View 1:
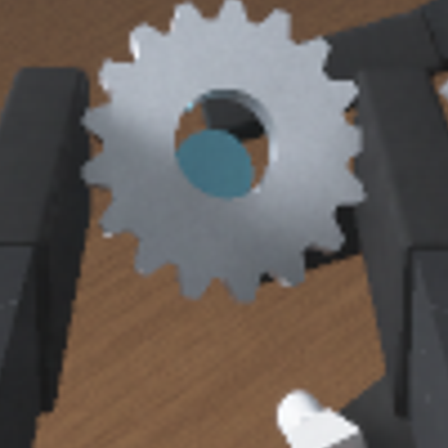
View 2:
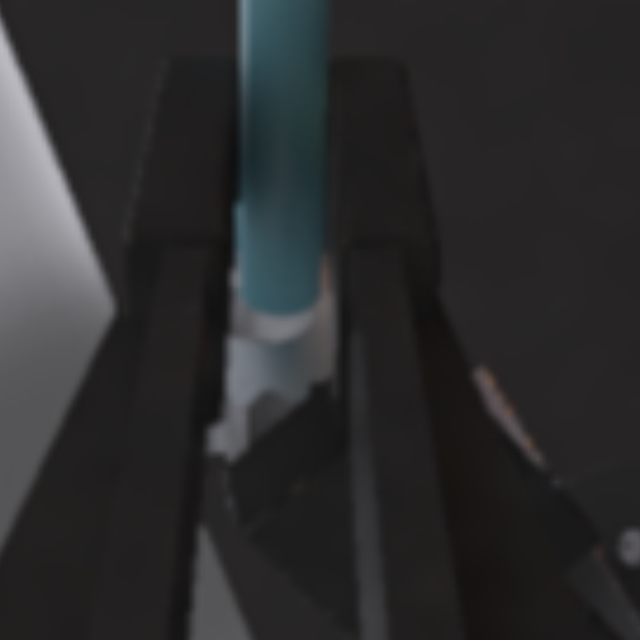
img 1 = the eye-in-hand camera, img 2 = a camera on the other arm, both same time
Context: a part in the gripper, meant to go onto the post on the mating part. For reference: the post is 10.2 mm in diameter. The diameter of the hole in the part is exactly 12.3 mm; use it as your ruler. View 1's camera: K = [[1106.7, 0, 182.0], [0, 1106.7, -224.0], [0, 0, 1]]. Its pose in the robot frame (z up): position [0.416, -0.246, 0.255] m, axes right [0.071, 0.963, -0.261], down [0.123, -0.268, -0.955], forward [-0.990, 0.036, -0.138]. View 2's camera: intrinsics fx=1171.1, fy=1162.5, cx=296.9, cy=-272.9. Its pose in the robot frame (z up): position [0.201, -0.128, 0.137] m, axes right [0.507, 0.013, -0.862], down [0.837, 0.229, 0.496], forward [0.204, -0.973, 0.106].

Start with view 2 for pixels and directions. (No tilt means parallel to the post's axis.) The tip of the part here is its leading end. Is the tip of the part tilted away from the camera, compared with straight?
Yes
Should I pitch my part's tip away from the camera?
No.
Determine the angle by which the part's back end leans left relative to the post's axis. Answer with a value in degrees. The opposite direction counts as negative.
-1
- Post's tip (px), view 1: [211, 172]
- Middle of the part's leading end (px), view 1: [220, 149]
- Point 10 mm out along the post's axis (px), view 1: [210, 165]
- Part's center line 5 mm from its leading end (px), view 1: [224, 145]
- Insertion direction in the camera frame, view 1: [0.03, 0.40, 0.91]
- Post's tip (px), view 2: [281, 288]
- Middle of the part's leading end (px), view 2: [263, 311]
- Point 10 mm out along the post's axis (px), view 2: [280, 360]
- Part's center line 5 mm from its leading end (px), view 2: [263, 350]
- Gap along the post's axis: 1.8 mm
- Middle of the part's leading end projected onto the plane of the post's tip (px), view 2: [263, 298]
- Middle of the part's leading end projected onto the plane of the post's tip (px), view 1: [220, 150]
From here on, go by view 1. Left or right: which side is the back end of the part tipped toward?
Right
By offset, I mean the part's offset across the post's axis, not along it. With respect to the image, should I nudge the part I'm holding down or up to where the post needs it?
down
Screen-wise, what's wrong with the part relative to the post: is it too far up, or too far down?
It's too far up on the screen.
